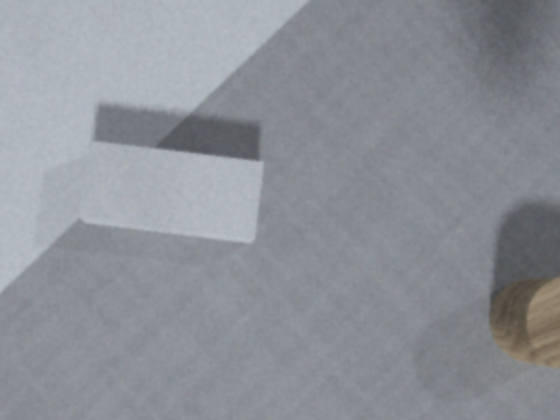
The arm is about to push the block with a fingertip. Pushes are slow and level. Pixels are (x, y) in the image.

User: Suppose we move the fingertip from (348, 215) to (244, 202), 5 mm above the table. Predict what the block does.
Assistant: It slides along with almost no turn.
